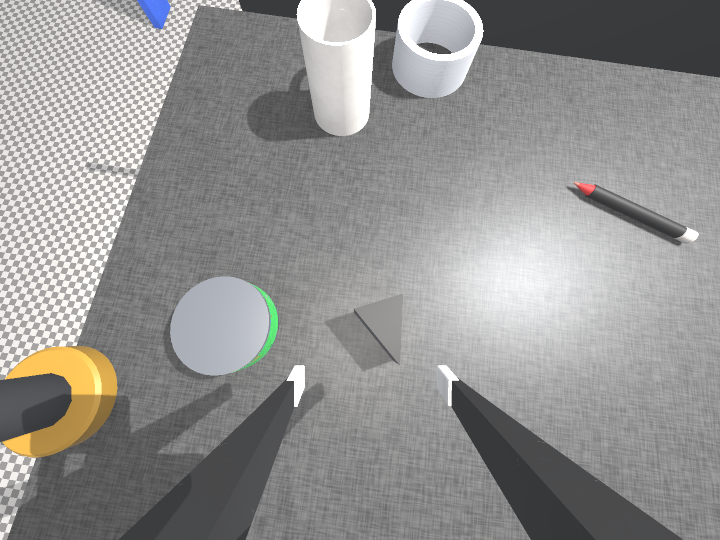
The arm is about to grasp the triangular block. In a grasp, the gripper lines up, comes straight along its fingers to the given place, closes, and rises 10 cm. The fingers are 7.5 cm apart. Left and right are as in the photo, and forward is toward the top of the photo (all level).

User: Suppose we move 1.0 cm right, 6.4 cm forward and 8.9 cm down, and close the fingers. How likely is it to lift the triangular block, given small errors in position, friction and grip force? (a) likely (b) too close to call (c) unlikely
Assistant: b

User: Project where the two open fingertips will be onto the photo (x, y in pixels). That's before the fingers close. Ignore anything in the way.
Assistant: (334, 289) and (415, 290)

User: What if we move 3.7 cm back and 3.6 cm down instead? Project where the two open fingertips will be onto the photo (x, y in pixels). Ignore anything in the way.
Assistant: (311, 427) and (424, 426)

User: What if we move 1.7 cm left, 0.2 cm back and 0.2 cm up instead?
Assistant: (273, 382) and (408, 381)

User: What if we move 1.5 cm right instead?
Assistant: (332, 376) and (463, 376)

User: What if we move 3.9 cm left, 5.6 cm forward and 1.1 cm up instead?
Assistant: (236, 276) and (368, 277)

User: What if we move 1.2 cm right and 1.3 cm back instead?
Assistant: (325, 401) and (459, 401)

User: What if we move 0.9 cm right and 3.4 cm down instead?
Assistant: (326, 369) and (435, 369)

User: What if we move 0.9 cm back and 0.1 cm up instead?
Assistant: (304, 394) and (437, 394)
